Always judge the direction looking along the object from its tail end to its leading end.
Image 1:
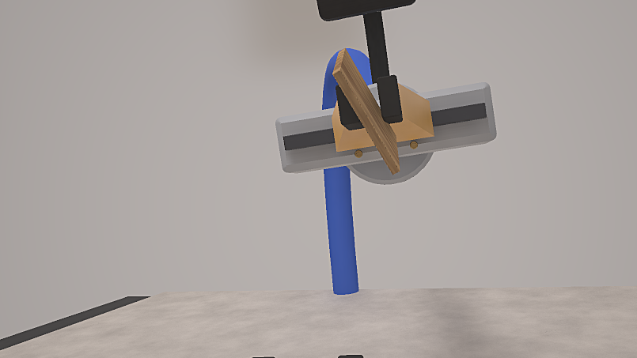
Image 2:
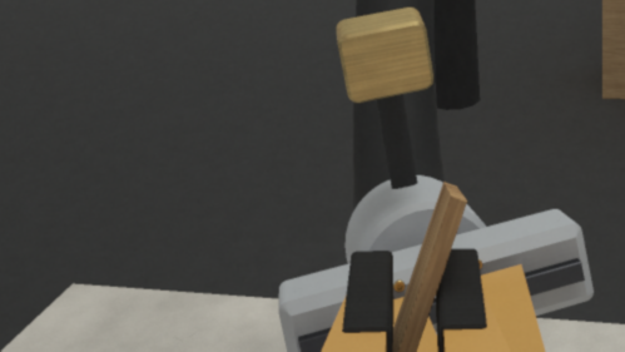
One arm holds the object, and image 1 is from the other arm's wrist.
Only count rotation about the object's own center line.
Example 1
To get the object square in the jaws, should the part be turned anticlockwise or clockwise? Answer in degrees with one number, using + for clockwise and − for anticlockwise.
-20
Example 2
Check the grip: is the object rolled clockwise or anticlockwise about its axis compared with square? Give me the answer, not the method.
clockwise
